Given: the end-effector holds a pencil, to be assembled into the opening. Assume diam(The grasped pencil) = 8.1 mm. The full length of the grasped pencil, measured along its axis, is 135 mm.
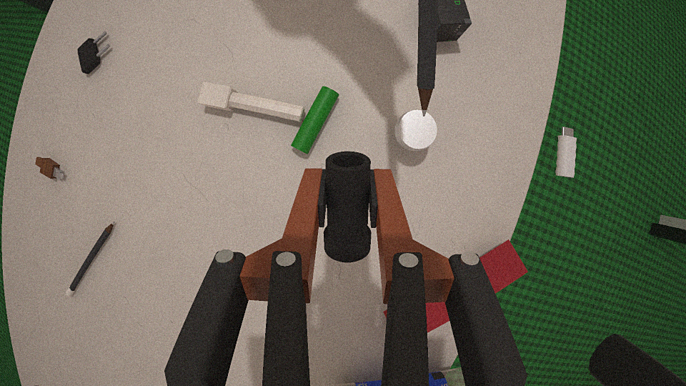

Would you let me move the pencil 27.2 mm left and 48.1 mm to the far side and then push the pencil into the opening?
Not yet. That move goes the wrong way. Swing the pencil's rear end 2 degrees right and 4 degrees to the far side, pivoting on its leading end. Shift the pencil 27.2 mm left and 48.1 mm to the near side. Then push it straight in.
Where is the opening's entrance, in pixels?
(348, 159)
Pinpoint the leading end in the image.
(423, 116)
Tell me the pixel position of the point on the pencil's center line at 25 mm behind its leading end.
(426, 61)
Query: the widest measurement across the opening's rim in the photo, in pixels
32 px
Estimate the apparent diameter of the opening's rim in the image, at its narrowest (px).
13 px
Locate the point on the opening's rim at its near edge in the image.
(345, 166)
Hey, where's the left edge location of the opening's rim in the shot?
(332, 158)
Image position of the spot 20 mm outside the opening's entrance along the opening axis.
(348, 98)
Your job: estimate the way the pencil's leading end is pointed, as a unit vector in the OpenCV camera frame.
[0.05, 0.82, 0.57]
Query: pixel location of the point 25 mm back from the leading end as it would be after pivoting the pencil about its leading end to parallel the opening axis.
(428, 61)
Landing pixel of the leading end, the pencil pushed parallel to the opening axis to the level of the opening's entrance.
(423, 120)
